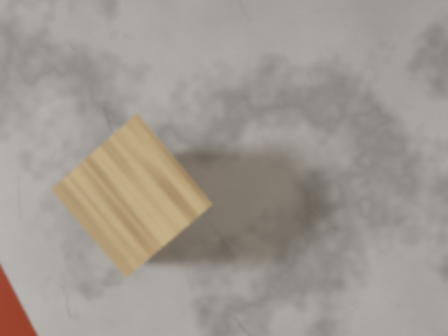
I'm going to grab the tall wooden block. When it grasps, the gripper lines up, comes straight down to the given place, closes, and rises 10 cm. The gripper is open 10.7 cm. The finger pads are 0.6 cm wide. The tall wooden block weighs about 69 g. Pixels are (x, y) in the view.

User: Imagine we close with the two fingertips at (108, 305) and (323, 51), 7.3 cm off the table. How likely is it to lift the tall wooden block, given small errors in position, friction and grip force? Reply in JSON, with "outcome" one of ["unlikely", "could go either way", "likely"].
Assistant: {"outcome": "could go either way"}
